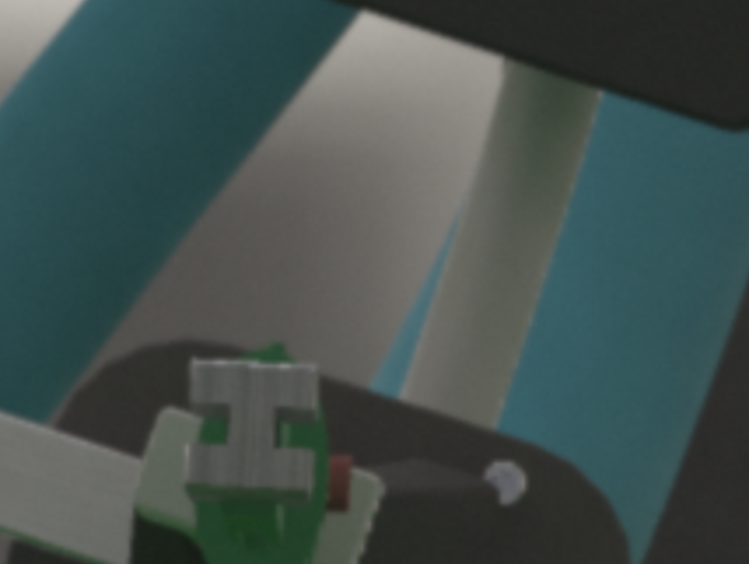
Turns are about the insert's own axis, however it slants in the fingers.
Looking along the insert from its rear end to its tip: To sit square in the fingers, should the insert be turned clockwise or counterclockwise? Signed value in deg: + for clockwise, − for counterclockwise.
-16
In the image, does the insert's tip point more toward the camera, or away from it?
Toward
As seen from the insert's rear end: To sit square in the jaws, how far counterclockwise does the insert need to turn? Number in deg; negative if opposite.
16
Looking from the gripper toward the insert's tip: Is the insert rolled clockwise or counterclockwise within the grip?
Clockwise
